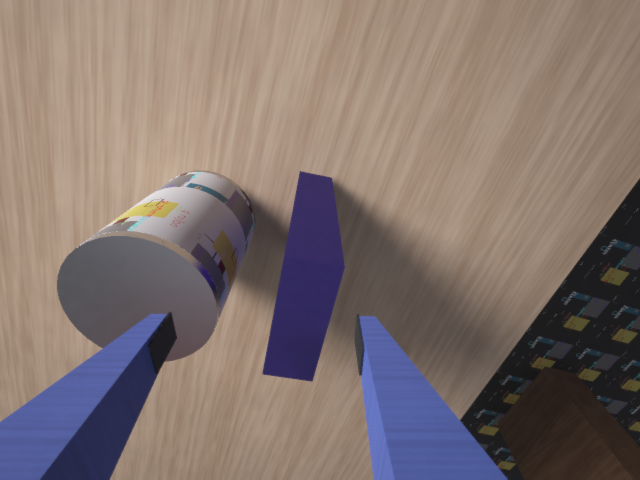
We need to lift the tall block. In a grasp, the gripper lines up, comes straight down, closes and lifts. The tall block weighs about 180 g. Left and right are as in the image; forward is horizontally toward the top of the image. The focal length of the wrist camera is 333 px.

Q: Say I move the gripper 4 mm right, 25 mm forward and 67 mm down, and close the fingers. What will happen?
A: The fingers miss it, and close on air.
